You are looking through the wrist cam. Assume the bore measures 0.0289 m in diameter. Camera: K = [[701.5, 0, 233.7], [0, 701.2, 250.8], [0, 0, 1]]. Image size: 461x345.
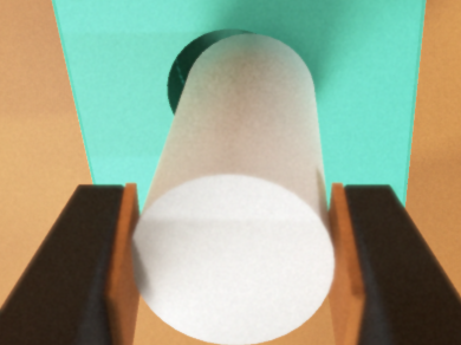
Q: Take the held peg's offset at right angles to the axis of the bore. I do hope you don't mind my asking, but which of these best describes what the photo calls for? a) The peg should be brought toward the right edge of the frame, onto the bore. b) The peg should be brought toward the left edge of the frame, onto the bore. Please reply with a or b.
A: b
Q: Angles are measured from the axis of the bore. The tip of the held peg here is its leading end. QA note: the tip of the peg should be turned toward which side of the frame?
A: Left
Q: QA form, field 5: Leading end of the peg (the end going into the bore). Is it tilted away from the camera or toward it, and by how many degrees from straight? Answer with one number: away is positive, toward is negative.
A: 5°
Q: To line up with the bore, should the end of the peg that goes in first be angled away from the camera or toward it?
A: toward
